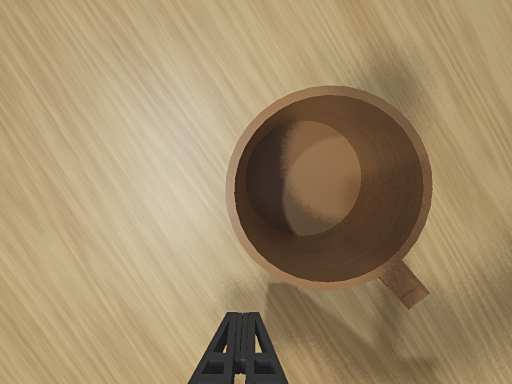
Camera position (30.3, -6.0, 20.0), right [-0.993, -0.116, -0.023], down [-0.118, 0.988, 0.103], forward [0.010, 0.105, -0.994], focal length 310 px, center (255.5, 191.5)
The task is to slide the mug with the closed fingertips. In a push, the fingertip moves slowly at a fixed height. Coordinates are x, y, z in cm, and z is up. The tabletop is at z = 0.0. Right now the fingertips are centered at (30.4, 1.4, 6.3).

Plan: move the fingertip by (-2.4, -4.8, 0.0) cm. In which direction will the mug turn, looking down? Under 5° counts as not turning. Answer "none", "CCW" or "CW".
none

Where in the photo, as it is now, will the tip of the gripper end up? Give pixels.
(309, 224)

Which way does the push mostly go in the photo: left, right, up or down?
up

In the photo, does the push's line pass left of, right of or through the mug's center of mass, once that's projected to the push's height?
Through it
